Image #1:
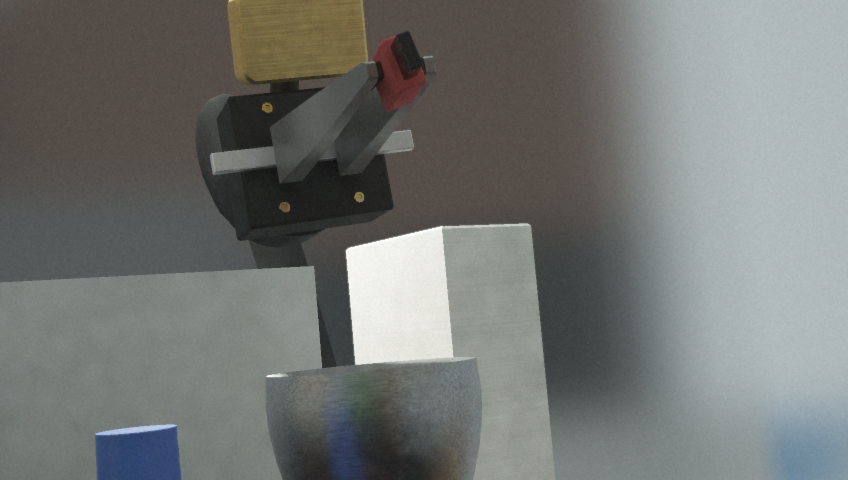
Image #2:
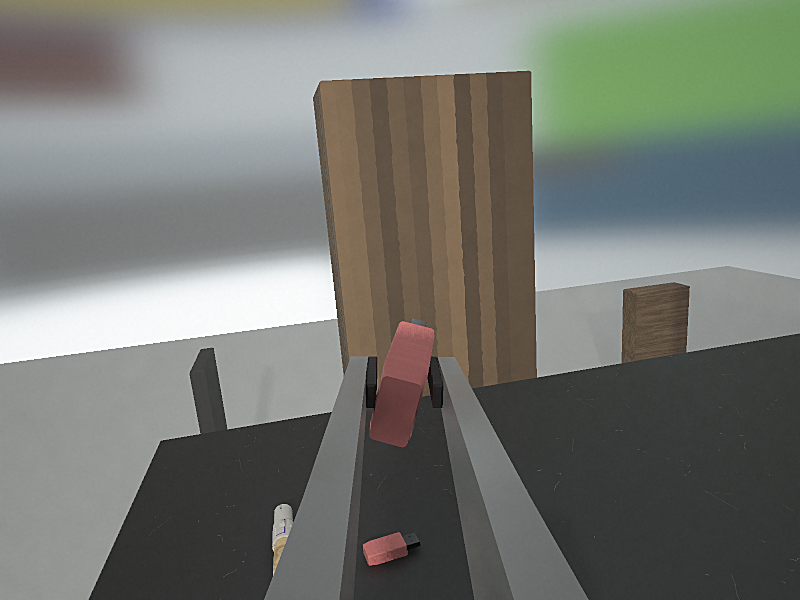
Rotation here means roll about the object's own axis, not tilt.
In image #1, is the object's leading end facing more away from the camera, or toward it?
toward
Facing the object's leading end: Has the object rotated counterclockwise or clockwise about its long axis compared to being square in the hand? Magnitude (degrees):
counterclockwise, 12°
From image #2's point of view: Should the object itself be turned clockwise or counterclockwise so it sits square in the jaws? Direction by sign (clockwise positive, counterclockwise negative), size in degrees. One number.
-12
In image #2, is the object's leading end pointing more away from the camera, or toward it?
away
